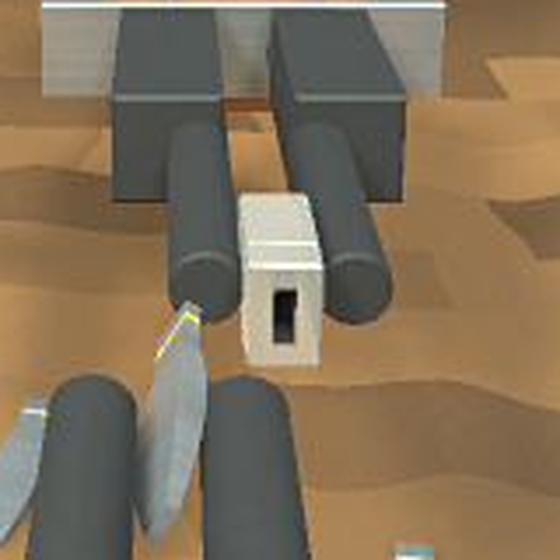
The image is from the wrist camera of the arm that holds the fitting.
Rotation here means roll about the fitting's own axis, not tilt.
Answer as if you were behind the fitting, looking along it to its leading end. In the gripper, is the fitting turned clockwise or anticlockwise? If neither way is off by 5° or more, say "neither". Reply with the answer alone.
clockwise
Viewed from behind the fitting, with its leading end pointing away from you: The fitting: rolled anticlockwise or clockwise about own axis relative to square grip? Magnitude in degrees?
30.8° clockwise
